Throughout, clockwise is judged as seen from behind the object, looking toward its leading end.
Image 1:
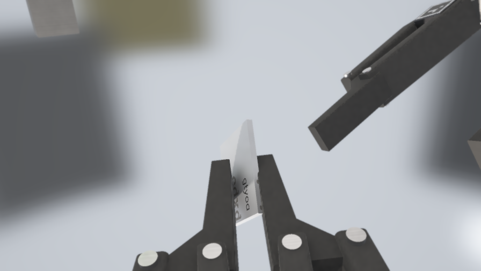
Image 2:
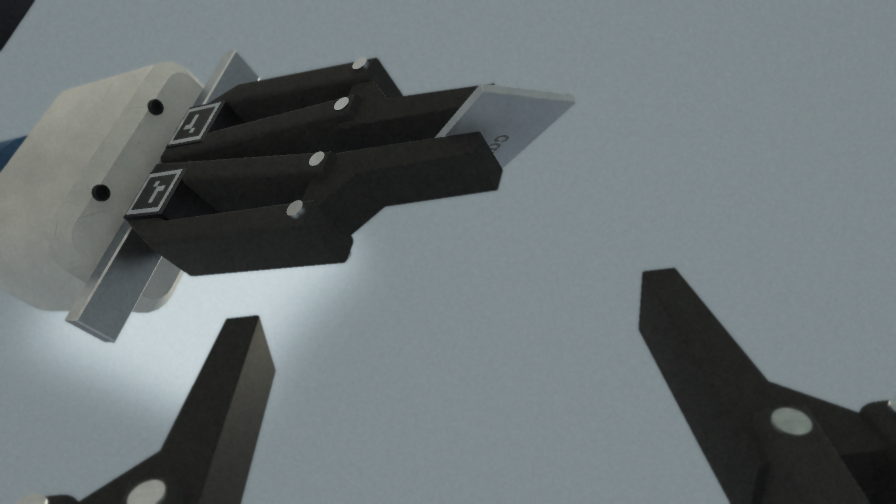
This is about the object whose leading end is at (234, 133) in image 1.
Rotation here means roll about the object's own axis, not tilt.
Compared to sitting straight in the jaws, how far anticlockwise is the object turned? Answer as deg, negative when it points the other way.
-28

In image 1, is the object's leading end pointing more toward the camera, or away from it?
Away
